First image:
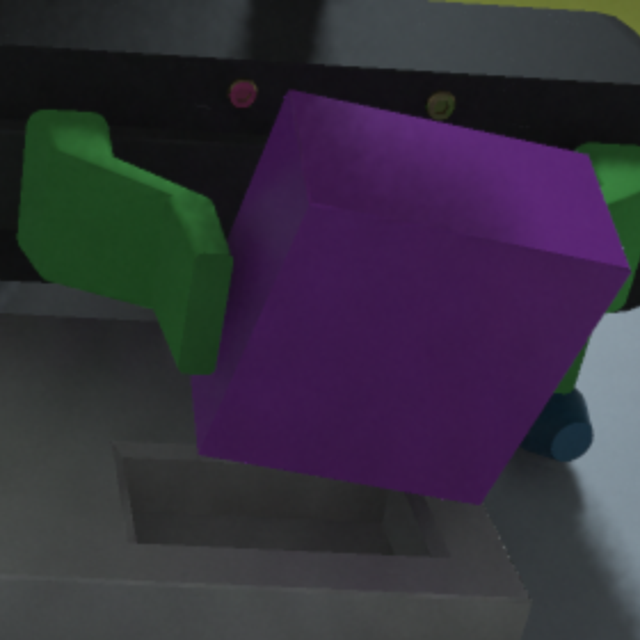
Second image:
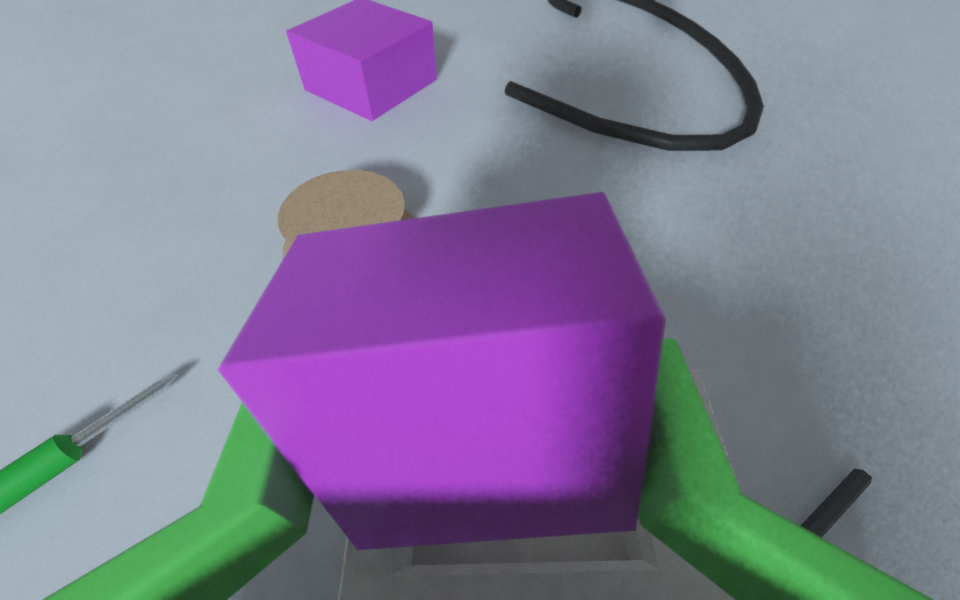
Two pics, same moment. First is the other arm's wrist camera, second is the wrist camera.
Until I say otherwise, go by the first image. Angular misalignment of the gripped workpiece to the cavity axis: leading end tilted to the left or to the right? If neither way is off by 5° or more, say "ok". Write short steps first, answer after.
Leading end at (330, 422)
30 mm back along its center line: (407, 274)
If it were straight, that would be at (368, 244)
The difference has a component of 43.1 px to the right
At about 6.85 px/mm, that's 43.1 / 6.85 = 6.3 mm
Its rear end leans asin(6.3 / 30) = 12° that way, so its leading end points to the left
So: left
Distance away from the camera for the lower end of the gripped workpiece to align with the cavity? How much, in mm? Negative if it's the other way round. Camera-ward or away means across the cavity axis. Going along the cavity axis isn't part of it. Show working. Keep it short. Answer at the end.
The first image: leading end at (330, 422), cavity at (274, 496)
The second image: leading end at (491, 466), cavity at (520, 485)
Let g be the gap along the axis, d the offset away from the first image's camera, and s the offset to the right in the first image
s ≈ 6.3 mm
In the first image it looks 13.3 mm out along the axis: 0.87 g + 0.5 d - 0.01 s = 13.3
In the second image it looks 1.5 mm out along the axis: 0.26 g - 0.96 d - 0.08 s = 1.5
Solving: g = 14.3 mm, d = 1.8 mm
So: -1.8
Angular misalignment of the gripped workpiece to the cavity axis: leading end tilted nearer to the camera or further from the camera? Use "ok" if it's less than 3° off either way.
further
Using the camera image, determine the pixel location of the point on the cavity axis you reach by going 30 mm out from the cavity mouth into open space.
(307, 330)
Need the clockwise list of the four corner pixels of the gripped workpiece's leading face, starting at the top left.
(186, 340), (451, 390), (479, 506), (197, 456)
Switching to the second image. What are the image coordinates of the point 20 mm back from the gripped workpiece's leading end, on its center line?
(474, 400)
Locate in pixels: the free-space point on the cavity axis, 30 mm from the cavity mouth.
(533, 435)
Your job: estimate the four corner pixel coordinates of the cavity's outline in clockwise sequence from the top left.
(413, 423), (617, 419), (646, 558), (403, 564)
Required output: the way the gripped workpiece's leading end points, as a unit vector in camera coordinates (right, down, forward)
[0.15, 0.76, 0.63]
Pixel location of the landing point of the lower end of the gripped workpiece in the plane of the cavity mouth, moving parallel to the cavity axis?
(489, 486)
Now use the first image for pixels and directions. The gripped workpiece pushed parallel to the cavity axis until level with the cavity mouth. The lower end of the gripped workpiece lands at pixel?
(313, 498)
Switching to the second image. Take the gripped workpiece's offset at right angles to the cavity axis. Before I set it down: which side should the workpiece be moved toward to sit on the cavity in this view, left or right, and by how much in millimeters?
Right, 6.6 millimeters
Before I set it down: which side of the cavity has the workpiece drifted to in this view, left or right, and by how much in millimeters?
Left, 6.6 millimeters
